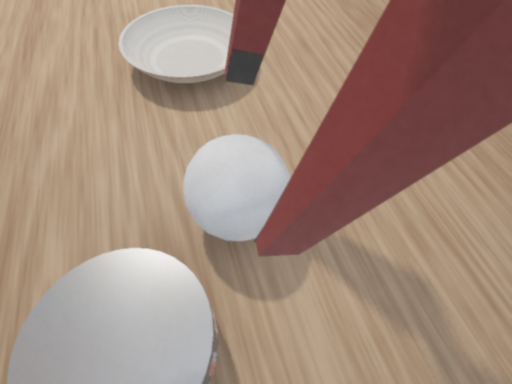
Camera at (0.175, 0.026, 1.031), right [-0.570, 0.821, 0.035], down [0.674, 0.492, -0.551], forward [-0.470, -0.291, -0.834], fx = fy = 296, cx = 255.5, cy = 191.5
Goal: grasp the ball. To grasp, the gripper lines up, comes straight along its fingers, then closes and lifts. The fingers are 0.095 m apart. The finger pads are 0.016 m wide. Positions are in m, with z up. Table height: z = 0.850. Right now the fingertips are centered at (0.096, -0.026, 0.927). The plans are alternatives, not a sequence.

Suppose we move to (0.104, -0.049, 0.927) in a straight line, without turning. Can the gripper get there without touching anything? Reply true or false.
true

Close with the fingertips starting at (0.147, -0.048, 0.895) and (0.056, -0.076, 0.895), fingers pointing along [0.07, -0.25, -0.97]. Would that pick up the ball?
No.

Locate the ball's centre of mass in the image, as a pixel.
(237, 187)

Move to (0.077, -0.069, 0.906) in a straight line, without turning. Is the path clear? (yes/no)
no

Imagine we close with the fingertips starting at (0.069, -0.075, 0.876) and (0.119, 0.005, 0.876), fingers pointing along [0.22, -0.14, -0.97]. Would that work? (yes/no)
yes

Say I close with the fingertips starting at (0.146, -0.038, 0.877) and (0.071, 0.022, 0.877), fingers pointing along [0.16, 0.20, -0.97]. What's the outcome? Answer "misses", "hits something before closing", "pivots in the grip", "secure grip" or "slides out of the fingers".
hits something before closing

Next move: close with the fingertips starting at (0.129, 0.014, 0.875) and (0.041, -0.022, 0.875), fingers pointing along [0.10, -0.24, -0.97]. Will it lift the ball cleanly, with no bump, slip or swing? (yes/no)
no

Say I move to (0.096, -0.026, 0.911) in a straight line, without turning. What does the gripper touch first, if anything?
Nothing

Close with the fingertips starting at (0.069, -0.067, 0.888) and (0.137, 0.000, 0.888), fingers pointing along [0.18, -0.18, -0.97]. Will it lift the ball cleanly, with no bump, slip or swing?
Yes

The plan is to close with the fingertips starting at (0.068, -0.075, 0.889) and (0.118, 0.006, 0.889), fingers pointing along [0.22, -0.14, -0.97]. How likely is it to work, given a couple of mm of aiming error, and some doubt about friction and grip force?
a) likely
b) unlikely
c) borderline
a
